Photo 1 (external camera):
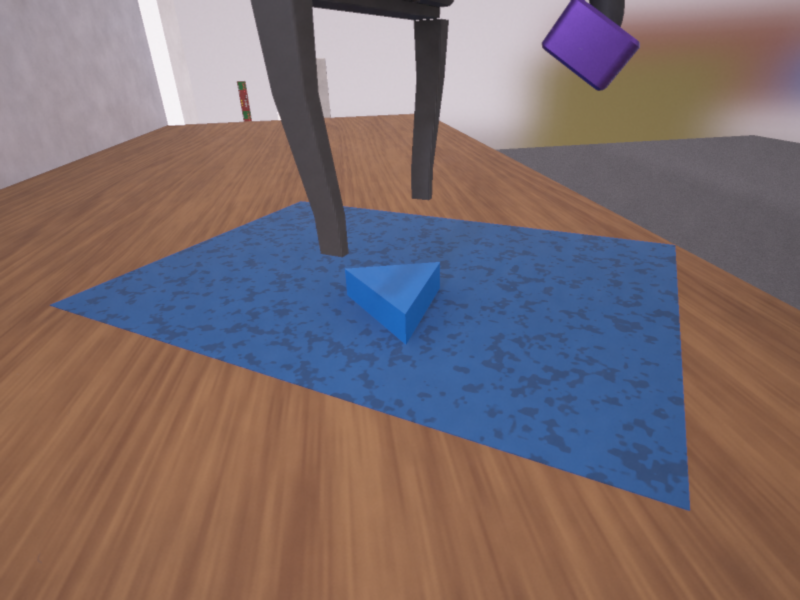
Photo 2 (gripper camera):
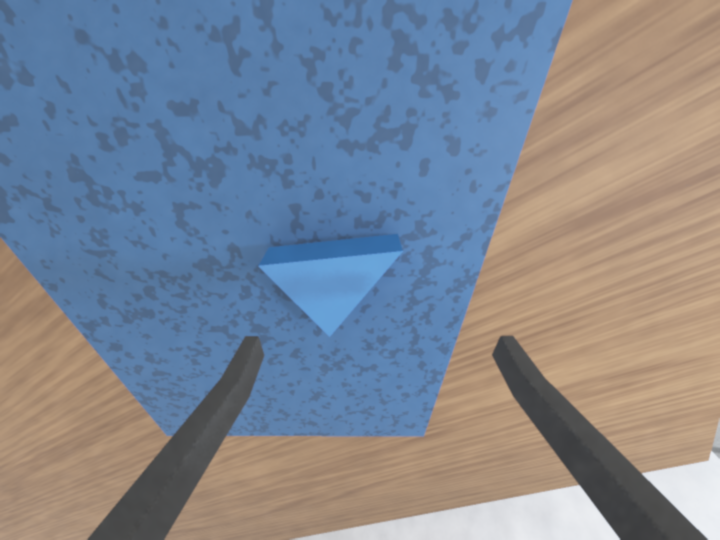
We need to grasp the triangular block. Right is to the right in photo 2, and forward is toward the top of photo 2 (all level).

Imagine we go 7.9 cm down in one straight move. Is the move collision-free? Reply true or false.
false
